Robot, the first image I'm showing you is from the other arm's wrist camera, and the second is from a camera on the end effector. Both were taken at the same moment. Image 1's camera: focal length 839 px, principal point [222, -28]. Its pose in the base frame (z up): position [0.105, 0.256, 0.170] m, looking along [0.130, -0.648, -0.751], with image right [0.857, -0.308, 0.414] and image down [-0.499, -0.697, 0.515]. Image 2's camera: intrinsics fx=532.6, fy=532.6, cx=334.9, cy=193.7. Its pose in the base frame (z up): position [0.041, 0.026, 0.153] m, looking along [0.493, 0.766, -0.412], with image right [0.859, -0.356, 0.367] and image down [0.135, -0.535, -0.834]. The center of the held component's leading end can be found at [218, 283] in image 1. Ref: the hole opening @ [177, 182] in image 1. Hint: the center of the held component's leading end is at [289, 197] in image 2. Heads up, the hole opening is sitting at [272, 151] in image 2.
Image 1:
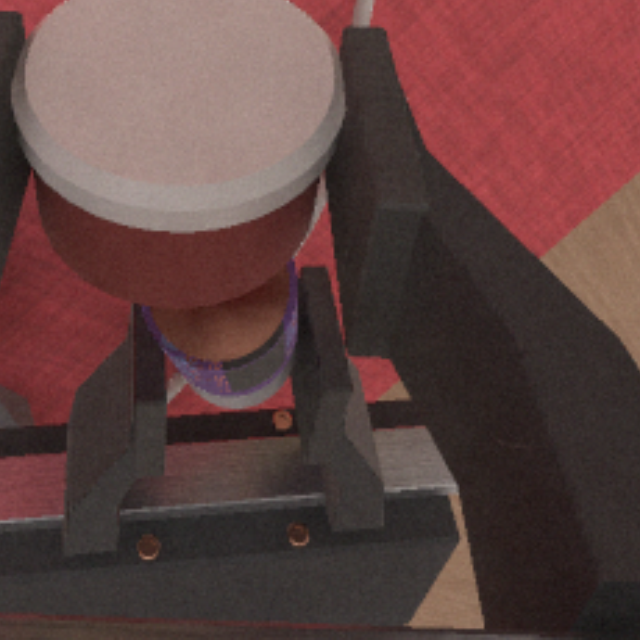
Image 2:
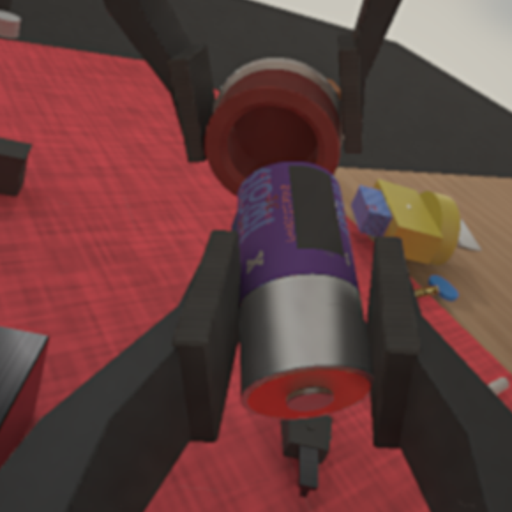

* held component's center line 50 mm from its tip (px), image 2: [309, 395]
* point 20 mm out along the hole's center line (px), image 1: [175, 263]
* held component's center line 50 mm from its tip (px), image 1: [236, 340]

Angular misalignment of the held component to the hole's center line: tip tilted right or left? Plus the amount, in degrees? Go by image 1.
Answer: left, 6 degrees
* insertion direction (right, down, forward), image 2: [0.01, -0.51, 0.86]
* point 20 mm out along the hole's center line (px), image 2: [264, 185]
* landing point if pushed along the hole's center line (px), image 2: [296, 152]

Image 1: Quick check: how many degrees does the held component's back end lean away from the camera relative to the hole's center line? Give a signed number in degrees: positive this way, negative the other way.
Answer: 19

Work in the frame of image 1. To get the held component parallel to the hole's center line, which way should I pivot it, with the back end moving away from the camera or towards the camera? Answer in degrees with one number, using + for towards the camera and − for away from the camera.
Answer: 19
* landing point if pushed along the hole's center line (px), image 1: [226, 182]
